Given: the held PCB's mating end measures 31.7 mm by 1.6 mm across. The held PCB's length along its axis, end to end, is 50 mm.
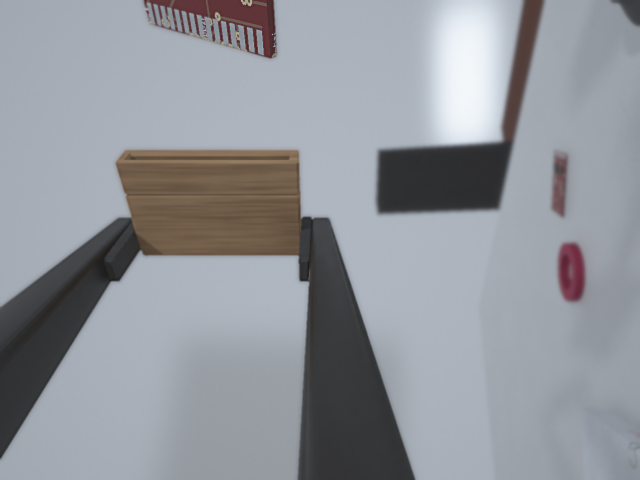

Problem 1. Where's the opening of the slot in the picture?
[209, 156]
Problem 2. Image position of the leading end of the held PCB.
[207, 39]
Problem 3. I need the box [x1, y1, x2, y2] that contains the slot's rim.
[127, 153, 289, 158]
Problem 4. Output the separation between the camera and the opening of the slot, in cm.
9.8 cm
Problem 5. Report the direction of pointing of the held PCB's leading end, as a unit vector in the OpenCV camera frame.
[0.00, 0.77, 0.64]
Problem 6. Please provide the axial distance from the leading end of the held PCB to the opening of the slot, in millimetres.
22.4 mm
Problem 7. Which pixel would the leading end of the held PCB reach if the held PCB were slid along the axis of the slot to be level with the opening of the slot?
[224, 157]
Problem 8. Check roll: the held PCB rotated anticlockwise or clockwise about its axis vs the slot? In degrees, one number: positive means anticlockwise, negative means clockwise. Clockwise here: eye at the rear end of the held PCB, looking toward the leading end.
-39
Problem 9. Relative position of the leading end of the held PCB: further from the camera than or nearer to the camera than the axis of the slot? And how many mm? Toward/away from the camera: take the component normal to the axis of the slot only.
Nearer, 1.4 mm
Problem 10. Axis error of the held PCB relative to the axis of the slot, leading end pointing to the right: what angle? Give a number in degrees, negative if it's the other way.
1
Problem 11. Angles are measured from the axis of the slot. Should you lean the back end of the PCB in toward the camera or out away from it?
away
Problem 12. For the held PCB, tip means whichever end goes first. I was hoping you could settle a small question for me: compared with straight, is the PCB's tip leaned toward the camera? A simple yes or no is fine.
No
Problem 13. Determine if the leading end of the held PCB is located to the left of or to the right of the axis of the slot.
Right
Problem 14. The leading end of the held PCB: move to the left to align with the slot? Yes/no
Yes
